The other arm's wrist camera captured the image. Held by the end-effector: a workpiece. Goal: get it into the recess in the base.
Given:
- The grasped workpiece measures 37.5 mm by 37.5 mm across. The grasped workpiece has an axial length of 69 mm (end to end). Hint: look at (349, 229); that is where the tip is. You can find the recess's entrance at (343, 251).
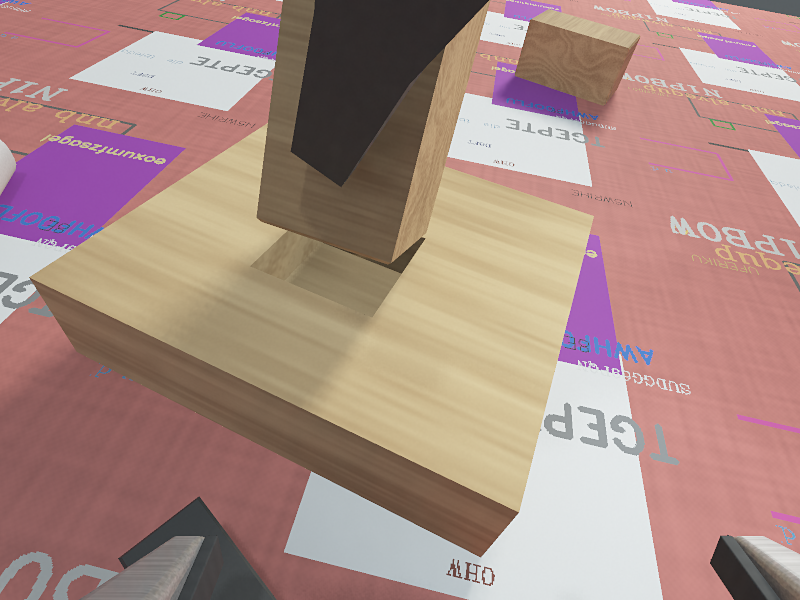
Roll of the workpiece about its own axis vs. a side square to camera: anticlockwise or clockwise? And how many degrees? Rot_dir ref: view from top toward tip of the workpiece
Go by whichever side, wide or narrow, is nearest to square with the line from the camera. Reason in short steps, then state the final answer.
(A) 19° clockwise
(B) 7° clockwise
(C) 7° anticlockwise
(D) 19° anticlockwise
Across its tip, its midline runs from (294, 211) to (406, 248)
Square to the camera, that would run from (287, 215) to (409, 242)
So it's rolled about 19° clockwise
=> A
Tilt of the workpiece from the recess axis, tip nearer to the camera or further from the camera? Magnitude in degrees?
Nearer, 22°
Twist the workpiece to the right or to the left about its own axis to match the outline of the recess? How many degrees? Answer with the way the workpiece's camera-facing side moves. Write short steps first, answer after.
Across its tip, its midline runs from (294, 211) to (406, 248)
Matched to the recess, that would run from (296, 210) to (405, 248)
So it's rolled about 3° to the right
=> Left, 3°
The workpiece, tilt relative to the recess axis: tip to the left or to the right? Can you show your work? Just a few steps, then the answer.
Tip at (349, 229)
20 mm back along its center line: (363, 159)
If it were straight, that would be at (352, 167)
The difference has a component of 11.6 px to the right
At about 3.8 px/mm, that's 11.6 / 3.8 = 3.1 mm
Its top leans asin(3.1 / 20) = 9° that way, so its tip points to the left
=> Left
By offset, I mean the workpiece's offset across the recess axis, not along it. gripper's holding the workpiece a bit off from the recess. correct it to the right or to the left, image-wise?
to the left
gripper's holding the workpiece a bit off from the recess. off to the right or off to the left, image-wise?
to the right
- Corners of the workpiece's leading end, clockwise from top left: (261, 221), (320, 202), (422, 235), (387, 264)
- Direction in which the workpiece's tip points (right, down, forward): [-0.24, 0.89, 0.40]
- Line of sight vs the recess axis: 49°
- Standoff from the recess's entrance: 9.3 mm
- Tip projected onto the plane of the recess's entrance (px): (348, 253)
